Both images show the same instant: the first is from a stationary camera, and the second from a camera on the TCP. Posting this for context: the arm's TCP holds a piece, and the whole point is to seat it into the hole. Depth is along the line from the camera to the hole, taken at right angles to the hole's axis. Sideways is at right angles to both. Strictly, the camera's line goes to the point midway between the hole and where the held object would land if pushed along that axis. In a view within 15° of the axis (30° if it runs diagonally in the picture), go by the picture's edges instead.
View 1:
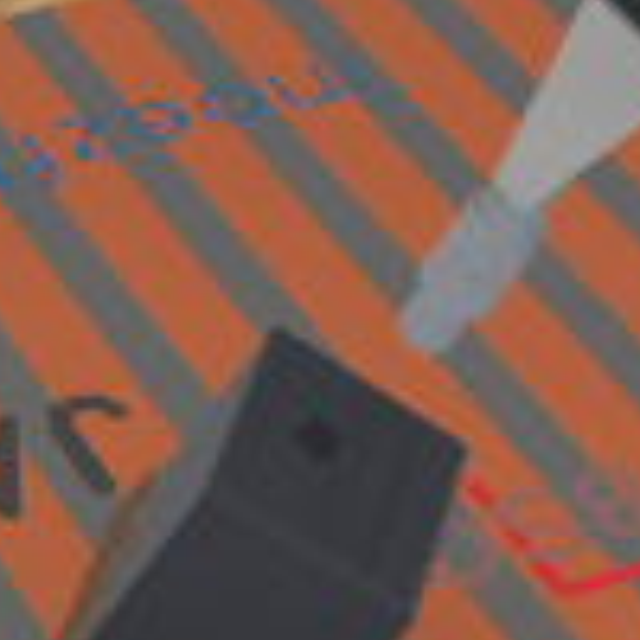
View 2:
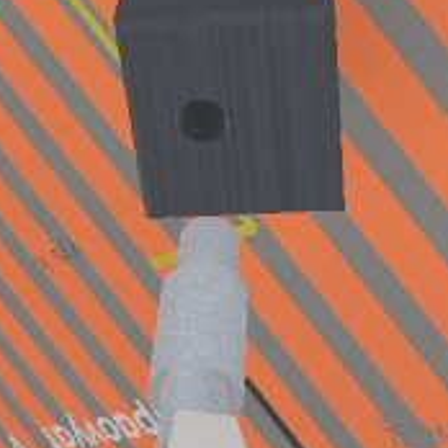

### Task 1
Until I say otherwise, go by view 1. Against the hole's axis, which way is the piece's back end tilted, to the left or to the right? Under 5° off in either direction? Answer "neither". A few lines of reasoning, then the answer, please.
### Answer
Tip at (421, 336)
20 mm back along its center line: (496, 233)
If it were straight, that would be at (502, 235)
The difference has a component of 6.0 px to the left
At about 7.91 px/mm, that's 6.0 / 7.91 = 0.8 mm
Its back end leans asin(0.8 / 20) = 2° that way, so its tip points to the right
Answer: neither
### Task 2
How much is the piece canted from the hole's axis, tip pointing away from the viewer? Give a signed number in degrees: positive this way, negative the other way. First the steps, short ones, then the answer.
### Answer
If it were straight, the piece would be seen about 55° from end-on
It's seen about 53° from end-on
Its back end leans 55 - 53 = 2° toward the viewer, so its tip points away from the viewer
Answer: +2
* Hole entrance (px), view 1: (319, 438)
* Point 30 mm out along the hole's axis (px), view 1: (436, 294)
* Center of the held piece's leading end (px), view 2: (210, 235)
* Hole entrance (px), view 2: (202, 121)
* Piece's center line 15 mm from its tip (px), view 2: (201, 332)
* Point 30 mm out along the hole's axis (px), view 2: (193, 271)
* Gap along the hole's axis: 23.5 mm
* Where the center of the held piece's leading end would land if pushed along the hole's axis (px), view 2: (214, 123)
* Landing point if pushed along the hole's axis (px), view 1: (330, 448)
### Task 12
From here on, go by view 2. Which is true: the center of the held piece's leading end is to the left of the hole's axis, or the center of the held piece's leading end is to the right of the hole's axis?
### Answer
Right
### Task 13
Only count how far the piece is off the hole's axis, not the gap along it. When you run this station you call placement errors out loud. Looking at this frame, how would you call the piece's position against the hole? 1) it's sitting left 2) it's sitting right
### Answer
2
